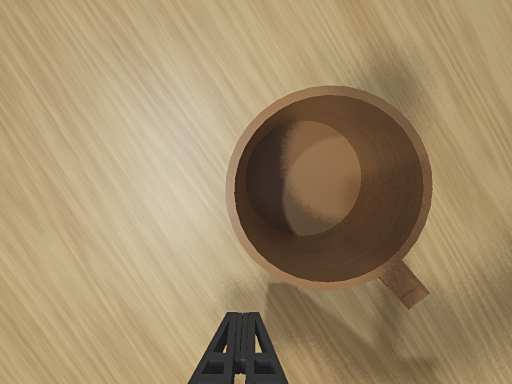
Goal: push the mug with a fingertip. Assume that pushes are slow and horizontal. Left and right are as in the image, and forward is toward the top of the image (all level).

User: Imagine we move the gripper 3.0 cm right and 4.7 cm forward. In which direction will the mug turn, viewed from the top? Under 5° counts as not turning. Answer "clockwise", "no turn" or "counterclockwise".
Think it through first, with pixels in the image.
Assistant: The push goes from (243, 319) to (310, 219).
In the image, it goes mostly up.
The center of mass is at (317, 191). Projected to the push's height, it's at (328, 197).
The push's line passes through the center of mass.
Pushing up, through the center of mass, slides it with almost no turn.
Answer: no turn

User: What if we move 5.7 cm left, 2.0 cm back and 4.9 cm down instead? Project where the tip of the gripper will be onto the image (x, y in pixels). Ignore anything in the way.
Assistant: (158, 307)

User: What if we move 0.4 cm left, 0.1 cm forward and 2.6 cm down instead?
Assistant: (238, 293)
